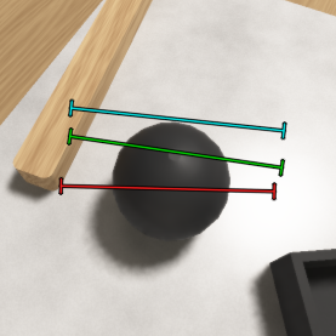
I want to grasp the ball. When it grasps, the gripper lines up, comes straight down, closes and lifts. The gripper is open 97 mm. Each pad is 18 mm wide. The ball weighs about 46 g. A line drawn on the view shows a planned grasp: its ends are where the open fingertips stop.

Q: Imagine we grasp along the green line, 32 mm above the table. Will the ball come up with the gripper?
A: Yes
